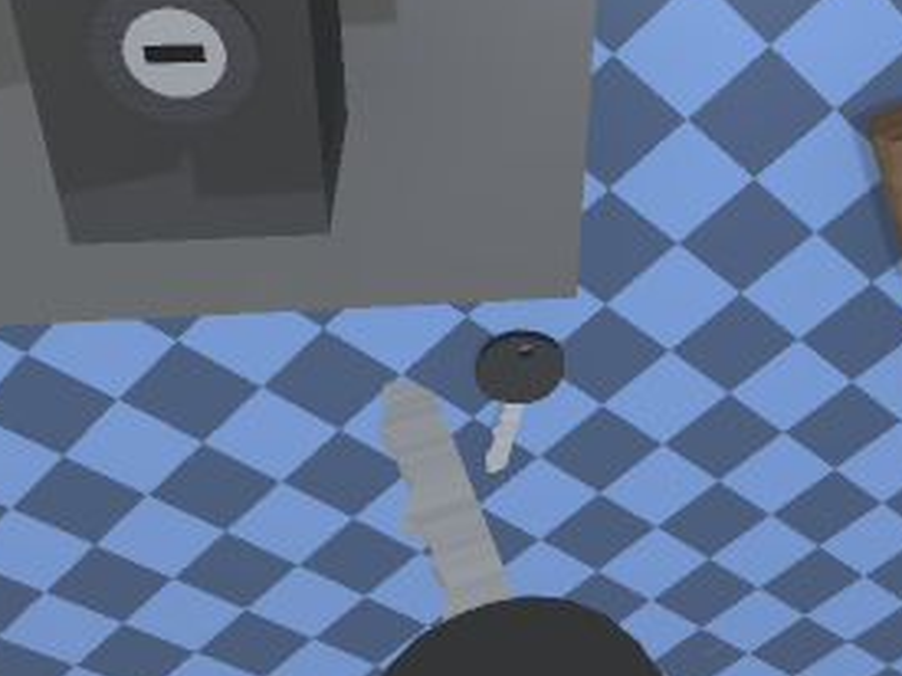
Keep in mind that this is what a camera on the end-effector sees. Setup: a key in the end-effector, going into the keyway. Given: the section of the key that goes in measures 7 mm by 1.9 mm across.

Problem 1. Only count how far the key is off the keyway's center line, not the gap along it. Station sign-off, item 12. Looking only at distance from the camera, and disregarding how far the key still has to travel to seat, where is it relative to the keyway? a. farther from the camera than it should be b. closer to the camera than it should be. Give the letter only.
a

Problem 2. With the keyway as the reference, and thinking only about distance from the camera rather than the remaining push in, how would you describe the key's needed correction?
Closer to the camera

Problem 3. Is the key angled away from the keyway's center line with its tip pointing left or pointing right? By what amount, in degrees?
Left, 13 deg

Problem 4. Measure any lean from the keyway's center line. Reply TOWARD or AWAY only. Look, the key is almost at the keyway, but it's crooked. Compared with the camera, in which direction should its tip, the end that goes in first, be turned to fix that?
TOWARD

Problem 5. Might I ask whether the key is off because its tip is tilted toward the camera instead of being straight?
No
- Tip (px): [394, 388]
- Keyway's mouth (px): [174, 53]
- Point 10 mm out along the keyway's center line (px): [153, 89]
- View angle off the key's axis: 44 deg

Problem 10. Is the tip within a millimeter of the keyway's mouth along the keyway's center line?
No
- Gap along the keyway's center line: 40.8 mm
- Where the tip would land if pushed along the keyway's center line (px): [403, 171]
